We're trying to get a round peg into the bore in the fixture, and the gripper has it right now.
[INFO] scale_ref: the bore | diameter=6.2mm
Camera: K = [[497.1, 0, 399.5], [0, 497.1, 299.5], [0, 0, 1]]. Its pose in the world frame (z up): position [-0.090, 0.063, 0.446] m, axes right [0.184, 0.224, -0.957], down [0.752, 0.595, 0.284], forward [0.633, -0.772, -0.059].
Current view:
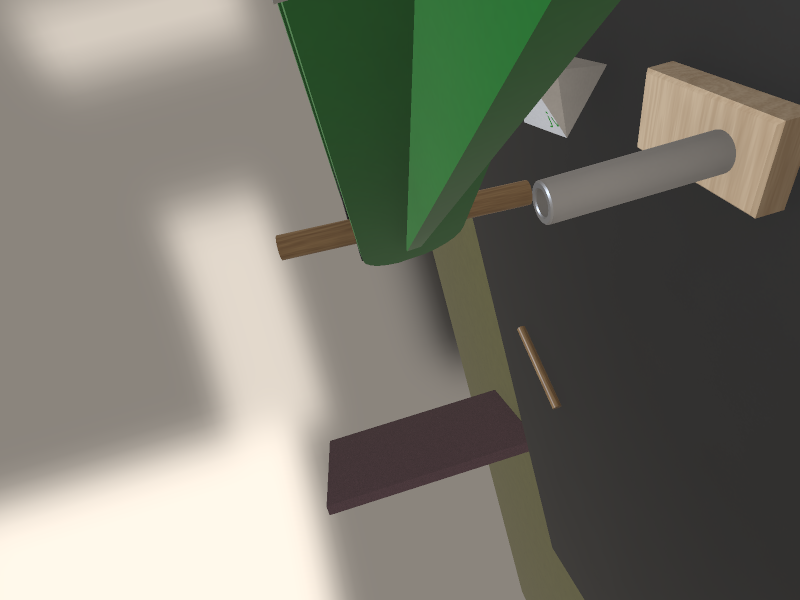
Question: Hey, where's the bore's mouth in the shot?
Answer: (541, 203)
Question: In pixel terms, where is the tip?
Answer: (527, 192)
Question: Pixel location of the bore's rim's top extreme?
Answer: (537, 189)
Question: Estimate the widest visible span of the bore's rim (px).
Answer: 29 px
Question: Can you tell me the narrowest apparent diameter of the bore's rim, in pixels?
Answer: 11 px
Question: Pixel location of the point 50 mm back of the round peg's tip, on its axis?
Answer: (302, 242)
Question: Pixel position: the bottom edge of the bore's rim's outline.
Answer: (544, 217)
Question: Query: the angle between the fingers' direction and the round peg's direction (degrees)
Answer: 90 degrees
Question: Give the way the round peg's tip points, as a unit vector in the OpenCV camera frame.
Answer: [0.97, -0.23, 0.05]
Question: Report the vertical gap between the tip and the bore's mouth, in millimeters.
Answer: 1.9 mm
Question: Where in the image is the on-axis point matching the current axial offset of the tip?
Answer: (533, 205)
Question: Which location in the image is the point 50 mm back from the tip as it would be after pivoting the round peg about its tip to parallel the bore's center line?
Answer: (305, 256)
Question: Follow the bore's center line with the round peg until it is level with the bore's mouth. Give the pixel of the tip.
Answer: (535, 190)
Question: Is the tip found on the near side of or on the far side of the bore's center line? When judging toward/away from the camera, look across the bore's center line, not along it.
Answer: Far side
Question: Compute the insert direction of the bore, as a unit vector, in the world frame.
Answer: [0.00, 0.00, -1.00]
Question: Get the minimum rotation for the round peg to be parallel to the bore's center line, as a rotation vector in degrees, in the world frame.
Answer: [-3, 2, 0]
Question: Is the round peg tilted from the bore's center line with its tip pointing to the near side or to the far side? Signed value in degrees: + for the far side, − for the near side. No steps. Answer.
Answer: -1
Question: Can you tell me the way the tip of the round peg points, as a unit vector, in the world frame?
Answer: [0.04, 0.05, -1.00]
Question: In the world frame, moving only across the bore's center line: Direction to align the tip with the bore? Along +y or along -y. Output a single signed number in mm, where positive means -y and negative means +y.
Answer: -2.7
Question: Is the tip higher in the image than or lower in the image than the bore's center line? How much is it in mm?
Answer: Higher, 3.1 mm
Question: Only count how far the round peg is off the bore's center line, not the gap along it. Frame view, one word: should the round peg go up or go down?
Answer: down
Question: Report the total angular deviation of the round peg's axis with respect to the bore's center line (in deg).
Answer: 4 degrees
